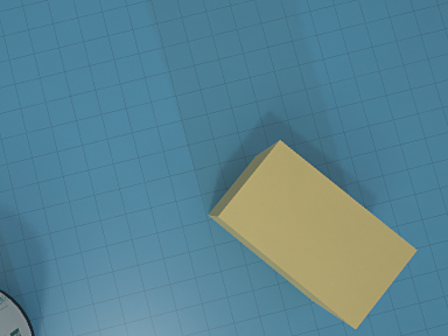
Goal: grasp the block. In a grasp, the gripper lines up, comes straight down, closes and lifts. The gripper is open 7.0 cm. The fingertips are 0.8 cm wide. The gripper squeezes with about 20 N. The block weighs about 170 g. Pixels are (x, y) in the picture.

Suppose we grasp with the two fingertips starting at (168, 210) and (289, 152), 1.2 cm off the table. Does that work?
No
